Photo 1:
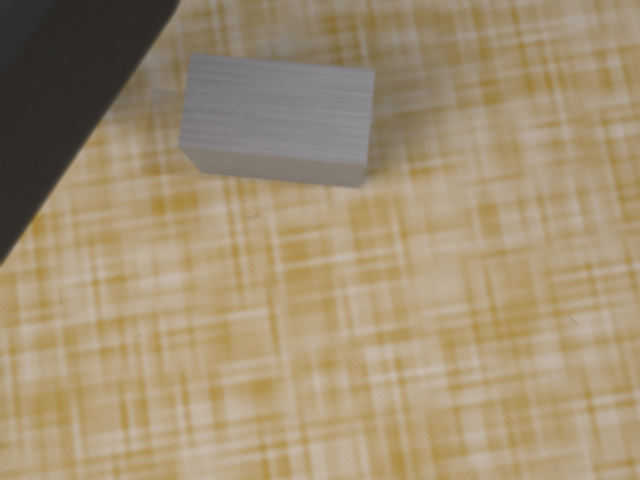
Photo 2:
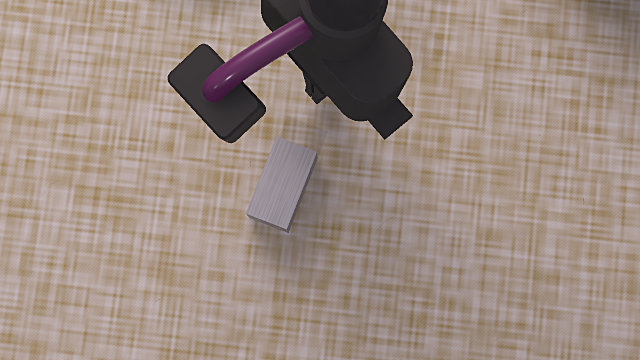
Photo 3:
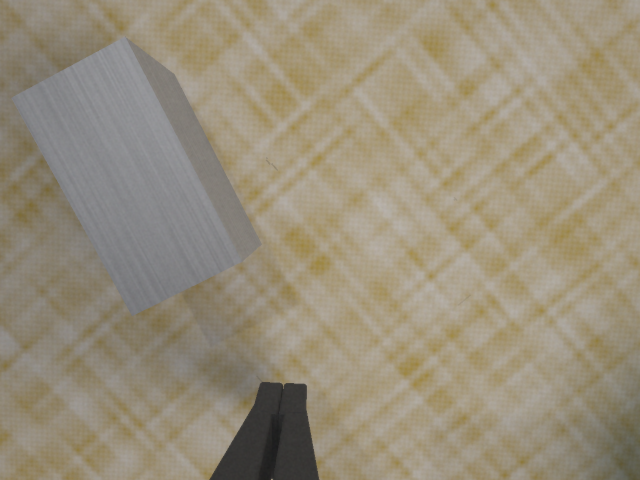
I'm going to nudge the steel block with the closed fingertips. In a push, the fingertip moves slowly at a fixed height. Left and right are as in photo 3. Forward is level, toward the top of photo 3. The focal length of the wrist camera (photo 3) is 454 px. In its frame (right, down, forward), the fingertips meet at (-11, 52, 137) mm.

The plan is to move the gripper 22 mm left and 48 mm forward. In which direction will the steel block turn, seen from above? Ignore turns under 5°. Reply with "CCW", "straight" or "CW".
straight

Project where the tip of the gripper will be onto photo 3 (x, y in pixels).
(205, 254)
